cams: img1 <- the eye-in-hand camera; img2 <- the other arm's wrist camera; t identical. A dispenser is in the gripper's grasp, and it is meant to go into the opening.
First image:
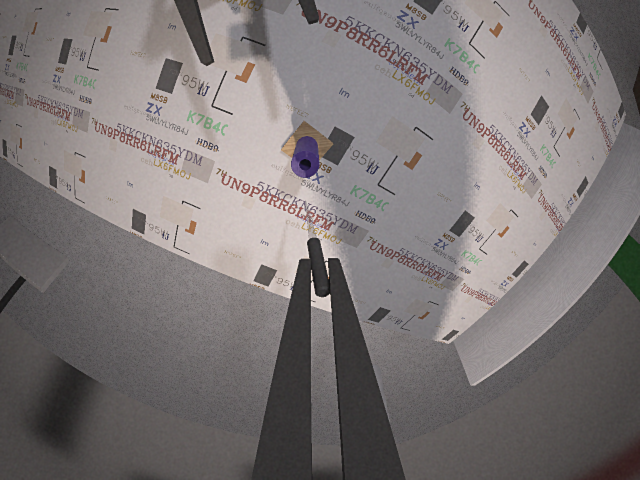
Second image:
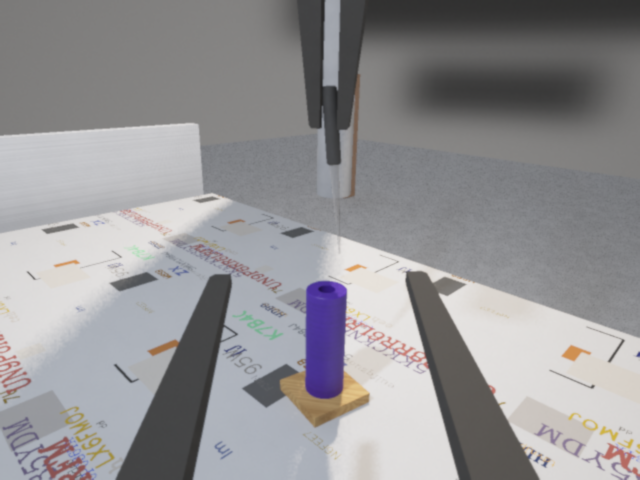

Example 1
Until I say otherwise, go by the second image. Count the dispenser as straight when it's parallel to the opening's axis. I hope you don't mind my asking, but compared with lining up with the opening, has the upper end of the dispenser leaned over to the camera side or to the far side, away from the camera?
Far side

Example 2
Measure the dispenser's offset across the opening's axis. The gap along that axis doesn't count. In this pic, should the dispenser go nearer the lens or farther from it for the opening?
Nearer

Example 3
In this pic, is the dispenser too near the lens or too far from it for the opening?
Too far

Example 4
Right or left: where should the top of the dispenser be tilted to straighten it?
right

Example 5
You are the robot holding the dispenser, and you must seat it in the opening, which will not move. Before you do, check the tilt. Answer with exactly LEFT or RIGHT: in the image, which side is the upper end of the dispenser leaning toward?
LEFT
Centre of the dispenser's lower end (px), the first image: (305, 201)
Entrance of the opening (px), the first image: (305, 164)
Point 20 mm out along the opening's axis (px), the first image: (304, 172)
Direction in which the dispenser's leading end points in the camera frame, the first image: [-0.14, -0.61, 0.78]
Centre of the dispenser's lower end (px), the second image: (339, 253)
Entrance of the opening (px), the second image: (326, 289)
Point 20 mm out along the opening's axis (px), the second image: (327, 255)
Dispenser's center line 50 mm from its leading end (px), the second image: (334, 169)
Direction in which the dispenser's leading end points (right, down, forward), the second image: [0.07, 0.97, 0.25]
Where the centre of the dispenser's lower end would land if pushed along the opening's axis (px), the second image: (339, 270)
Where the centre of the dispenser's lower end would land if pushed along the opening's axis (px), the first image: (305, 195)

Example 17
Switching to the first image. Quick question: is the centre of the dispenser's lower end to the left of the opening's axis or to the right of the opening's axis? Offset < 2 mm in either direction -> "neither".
Right

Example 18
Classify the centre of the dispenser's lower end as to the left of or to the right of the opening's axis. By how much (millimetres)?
Right, 2.6 mm
